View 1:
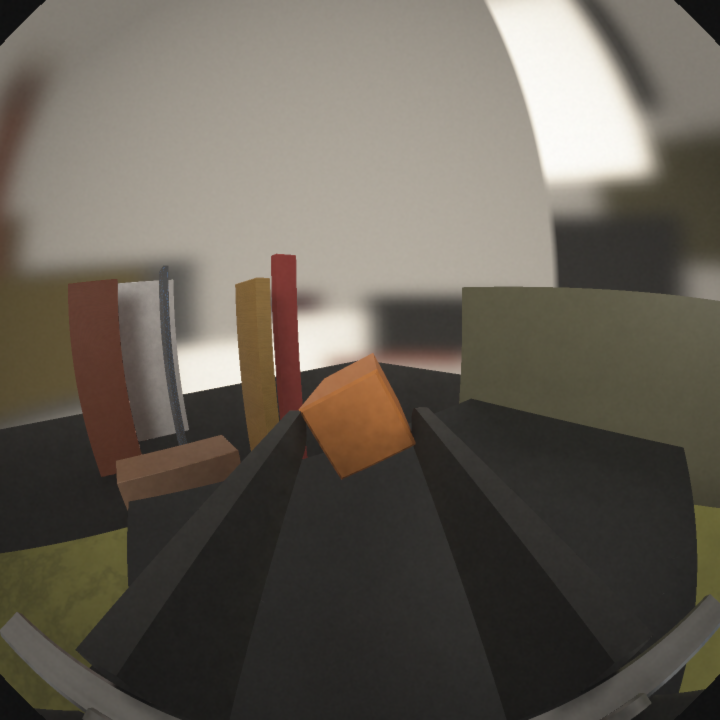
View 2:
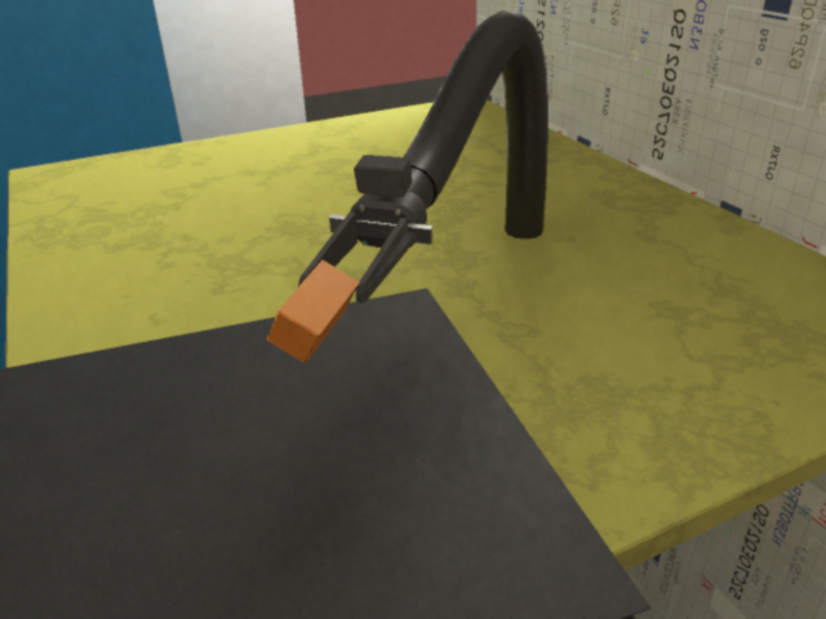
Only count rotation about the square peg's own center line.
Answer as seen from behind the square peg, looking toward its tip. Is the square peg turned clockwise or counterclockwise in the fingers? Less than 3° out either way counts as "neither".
Counterclockwise
